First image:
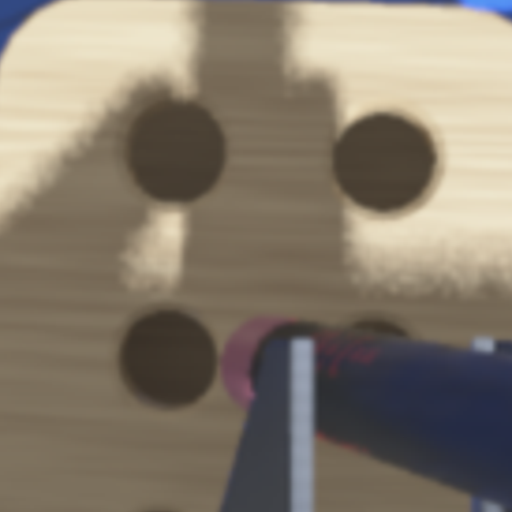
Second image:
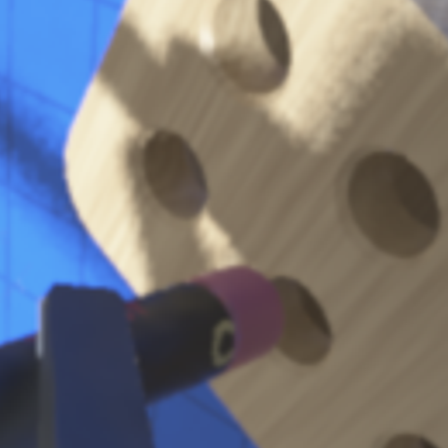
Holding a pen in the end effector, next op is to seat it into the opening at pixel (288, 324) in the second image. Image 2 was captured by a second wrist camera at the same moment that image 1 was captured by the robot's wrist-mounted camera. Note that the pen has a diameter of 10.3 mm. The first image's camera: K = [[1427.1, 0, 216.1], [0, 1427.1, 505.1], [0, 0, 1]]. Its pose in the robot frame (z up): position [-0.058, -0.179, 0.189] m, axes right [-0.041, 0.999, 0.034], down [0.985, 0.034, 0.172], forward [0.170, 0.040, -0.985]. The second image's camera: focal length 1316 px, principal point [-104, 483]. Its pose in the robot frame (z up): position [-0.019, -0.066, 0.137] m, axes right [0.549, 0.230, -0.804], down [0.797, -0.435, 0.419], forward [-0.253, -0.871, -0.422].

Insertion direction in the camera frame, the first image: [0.06, -0.17, 0.98]
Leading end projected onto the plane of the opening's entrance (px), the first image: [267, 357]
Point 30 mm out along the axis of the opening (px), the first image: [136, 384]
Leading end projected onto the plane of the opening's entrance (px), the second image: [326, 265]
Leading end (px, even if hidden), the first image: [264, 364]
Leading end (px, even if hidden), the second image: [244, 311]
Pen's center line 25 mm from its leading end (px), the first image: [361, 390]
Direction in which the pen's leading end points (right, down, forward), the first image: [-0.30, -0.18, 0.94]
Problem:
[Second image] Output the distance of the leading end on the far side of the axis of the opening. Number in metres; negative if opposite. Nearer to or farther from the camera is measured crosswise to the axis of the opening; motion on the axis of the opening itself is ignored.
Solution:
-0.011
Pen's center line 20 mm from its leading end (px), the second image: [129, 356]
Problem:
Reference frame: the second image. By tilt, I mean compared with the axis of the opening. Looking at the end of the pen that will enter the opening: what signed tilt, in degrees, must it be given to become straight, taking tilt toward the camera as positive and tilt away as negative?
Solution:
20°
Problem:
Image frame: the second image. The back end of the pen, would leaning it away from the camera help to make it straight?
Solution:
Yes
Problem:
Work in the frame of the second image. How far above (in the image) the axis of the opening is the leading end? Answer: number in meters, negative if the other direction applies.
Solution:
+0.004
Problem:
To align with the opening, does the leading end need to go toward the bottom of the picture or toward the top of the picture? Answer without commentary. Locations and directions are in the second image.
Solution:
Down
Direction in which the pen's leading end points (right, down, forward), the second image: [0.71, -0.29, 0.64]
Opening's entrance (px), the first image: [167, 361]
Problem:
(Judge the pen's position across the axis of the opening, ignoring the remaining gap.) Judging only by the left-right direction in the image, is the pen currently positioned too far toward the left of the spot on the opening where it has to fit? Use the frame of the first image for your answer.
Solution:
No
